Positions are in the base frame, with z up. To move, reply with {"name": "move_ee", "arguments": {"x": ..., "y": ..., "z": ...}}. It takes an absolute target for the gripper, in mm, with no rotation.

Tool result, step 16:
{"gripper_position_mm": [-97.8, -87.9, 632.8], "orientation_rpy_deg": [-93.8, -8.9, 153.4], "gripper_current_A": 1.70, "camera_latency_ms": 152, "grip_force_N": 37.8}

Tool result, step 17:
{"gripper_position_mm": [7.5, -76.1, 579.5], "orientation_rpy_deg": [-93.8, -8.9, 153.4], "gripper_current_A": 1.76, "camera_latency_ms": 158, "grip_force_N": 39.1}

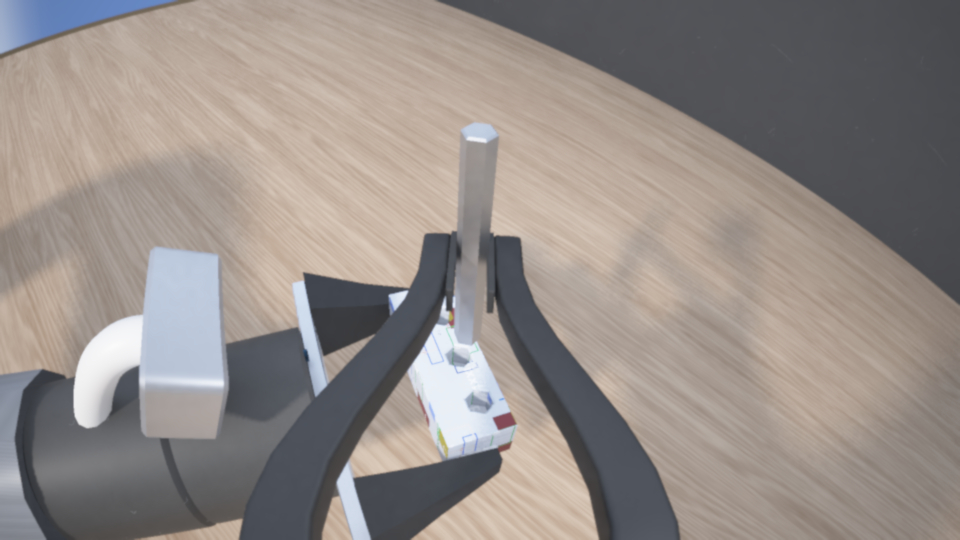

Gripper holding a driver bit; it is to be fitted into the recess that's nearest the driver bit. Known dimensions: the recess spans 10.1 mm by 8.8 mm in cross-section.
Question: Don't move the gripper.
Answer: {"name": "move_ee", "arguments": {"x": 7.5, "y": -76.1, "z": 579.5}}

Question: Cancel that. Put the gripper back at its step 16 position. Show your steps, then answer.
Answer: Now at [7.5, -76.1, 579.5]
Move by [-105.3, -11.8, 53.3]
x: 7.5 - 105.3 = -97.8
y: -76.1 - 11.8 = -87.9
z: 579.5 + 53.3 = 632.8
=> {"name": "move_ee", "arguments": {"x": -97.8, "y": -87.9, "z": 632.8}}
